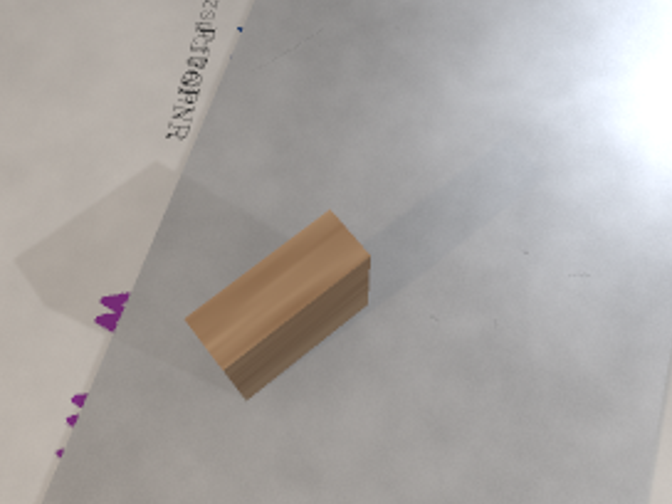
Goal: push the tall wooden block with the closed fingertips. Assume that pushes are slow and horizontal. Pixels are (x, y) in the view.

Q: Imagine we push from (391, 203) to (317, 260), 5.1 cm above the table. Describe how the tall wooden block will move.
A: It slides along with almost no turn.
